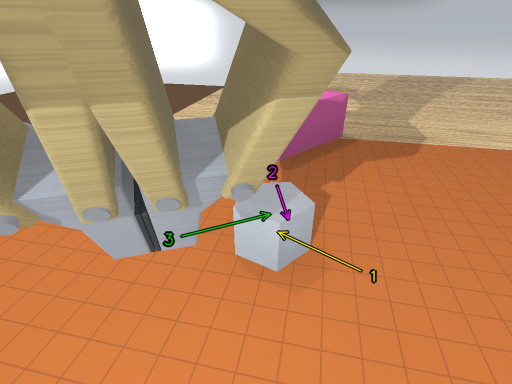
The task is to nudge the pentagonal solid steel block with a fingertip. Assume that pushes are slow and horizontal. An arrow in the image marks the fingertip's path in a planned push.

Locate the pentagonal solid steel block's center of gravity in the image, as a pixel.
[271, 222]
